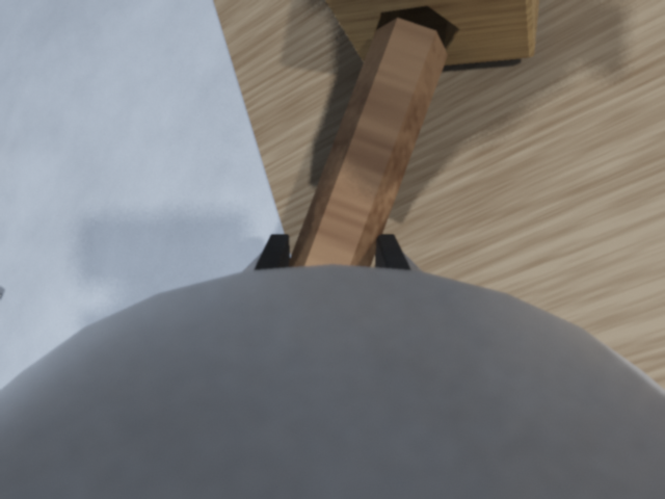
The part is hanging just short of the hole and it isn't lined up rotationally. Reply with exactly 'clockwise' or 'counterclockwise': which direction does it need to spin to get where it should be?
counterclockwise

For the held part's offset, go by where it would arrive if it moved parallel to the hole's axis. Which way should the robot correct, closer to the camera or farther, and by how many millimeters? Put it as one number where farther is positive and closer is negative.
+1.0 mm

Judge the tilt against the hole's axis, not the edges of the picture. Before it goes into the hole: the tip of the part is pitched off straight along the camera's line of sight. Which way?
Toward the lens

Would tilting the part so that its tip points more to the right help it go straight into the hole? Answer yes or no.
no

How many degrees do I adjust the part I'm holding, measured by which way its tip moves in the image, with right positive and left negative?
-12°
